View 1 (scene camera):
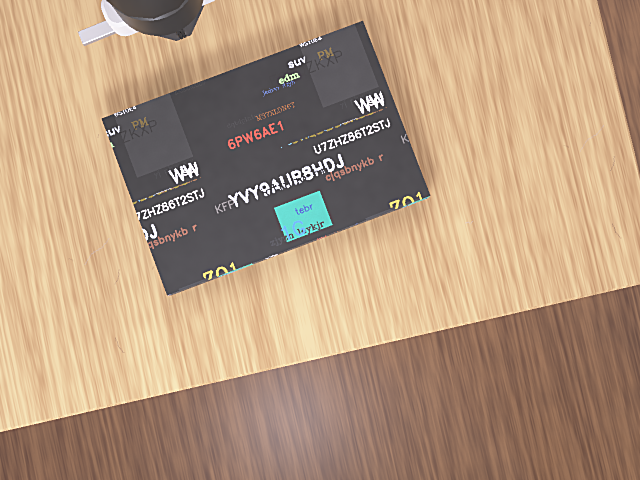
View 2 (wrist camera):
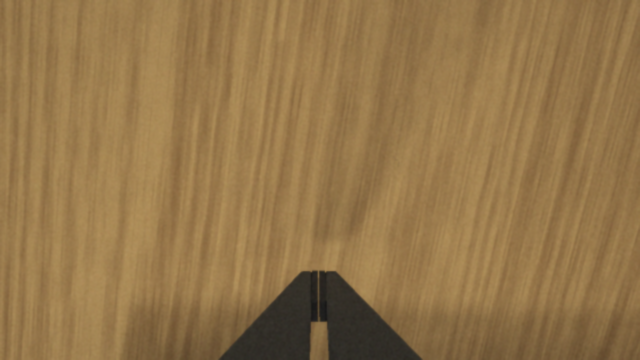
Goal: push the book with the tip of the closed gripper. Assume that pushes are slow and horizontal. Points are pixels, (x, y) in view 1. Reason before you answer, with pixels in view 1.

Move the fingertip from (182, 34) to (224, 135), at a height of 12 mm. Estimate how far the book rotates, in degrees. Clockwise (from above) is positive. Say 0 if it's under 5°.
Center of mass: (266, 159)
Looking along the push, its line passes 23 mm right of the center of mass.
Pushing on the right turns it counterclockwise.
Answer: -8
